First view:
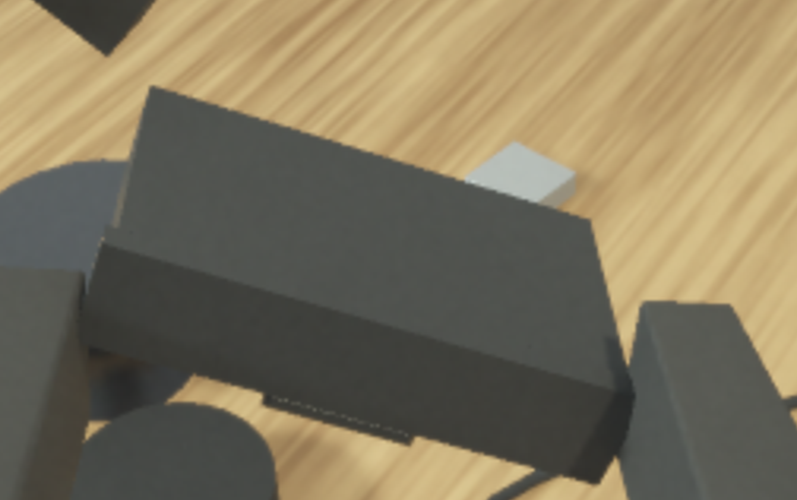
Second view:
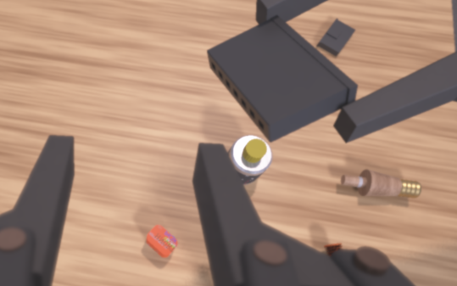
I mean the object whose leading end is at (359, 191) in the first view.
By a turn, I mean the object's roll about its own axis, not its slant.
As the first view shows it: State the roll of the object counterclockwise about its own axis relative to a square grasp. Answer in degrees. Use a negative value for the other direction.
-15.8
